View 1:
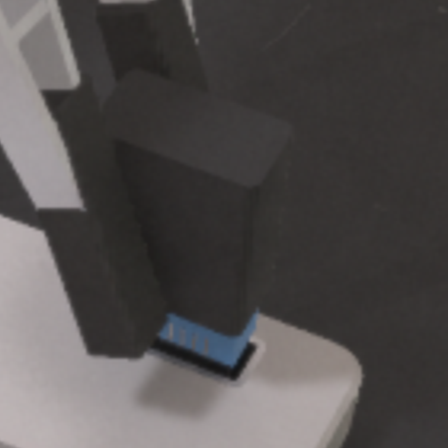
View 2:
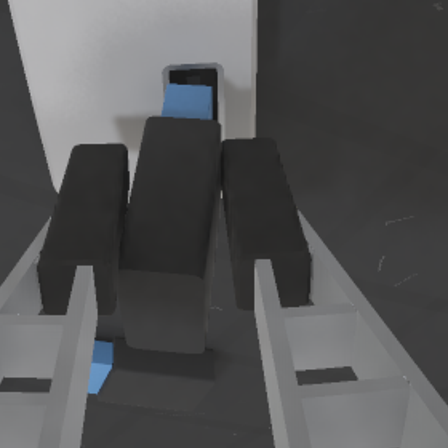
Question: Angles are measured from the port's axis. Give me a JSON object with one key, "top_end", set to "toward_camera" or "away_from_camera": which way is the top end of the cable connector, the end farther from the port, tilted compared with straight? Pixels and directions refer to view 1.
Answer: {"top_end": "toward_camera"}
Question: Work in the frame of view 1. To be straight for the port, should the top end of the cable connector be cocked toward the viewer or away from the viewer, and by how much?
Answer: Away from the viewer, 8°
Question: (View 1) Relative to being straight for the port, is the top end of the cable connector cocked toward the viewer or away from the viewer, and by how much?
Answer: Toward the viewer, 8°
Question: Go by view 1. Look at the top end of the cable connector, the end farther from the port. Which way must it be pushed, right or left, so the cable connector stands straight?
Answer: Right
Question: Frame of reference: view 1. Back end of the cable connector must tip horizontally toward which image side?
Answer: Right
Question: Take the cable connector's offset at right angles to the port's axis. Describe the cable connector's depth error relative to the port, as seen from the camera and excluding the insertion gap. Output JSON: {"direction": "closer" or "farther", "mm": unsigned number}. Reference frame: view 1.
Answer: {"direction": "closer", "mm": 0.7}
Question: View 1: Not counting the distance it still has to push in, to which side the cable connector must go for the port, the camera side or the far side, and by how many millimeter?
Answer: To the far side, 0.7 mm.
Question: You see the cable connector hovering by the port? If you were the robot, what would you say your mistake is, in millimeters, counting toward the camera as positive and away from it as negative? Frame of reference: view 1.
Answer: +0.7 mm
